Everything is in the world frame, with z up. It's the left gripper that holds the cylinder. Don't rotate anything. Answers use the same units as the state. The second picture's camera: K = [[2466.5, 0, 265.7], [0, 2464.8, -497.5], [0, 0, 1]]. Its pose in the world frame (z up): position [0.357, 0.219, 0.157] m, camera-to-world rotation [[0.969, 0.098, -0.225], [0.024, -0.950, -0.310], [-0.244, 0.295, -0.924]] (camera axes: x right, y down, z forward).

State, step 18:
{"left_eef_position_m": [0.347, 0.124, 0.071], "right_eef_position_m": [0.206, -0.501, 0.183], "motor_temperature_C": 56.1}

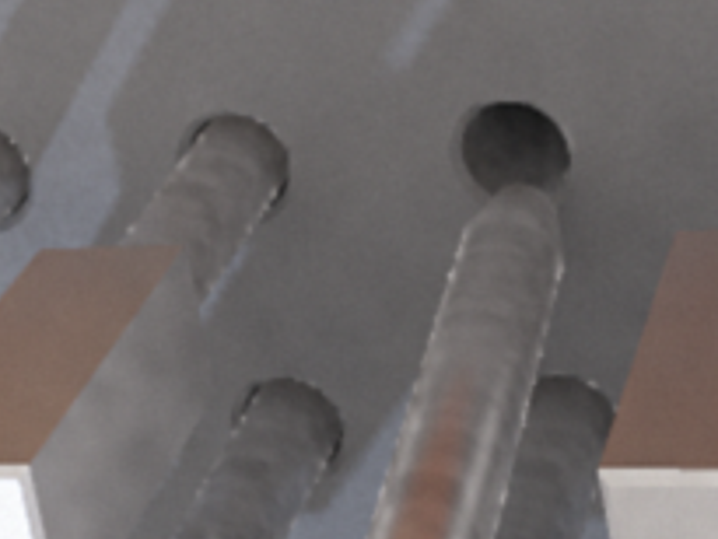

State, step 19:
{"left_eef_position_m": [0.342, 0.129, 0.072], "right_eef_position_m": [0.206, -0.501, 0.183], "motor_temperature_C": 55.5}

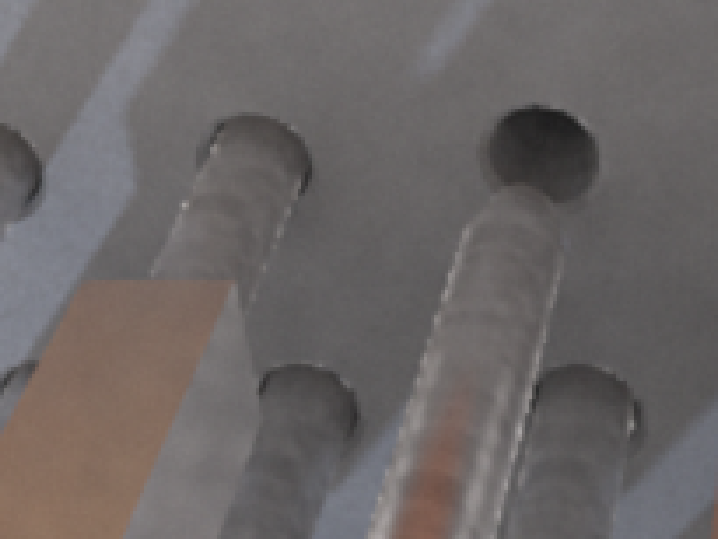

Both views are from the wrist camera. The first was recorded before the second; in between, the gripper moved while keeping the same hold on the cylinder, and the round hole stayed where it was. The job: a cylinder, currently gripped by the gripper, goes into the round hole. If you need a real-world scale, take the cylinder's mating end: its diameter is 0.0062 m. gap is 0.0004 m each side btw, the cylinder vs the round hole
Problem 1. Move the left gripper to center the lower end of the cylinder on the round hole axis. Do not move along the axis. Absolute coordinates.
[0.343, 0.130, 0.072]
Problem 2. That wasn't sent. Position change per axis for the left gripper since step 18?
[-0.005, 0.005, 0.001]
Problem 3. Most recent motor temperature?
55.5 C
